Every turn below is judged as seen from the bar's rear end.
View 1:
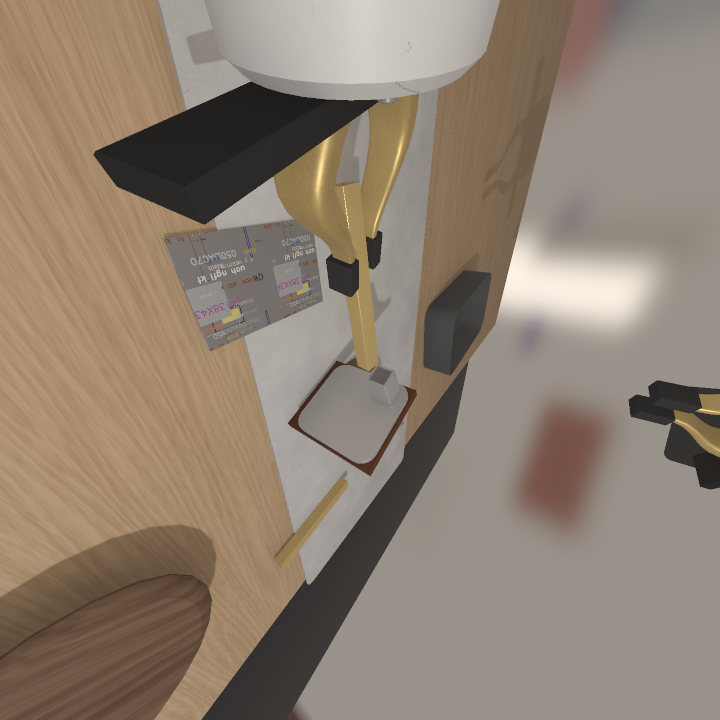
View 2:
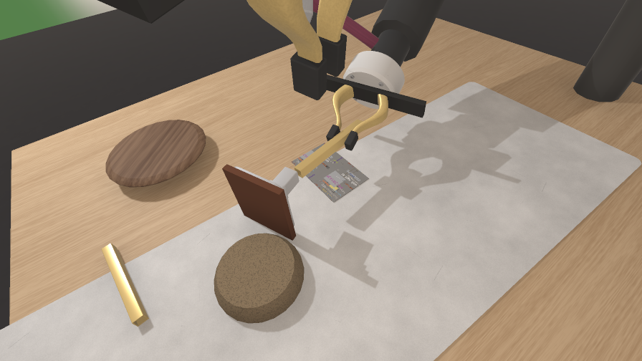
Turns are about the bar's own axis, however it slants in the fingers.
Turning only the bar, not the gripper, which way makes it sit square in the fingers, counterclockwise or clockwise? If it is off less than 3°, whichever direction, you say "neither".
Counterclockwise
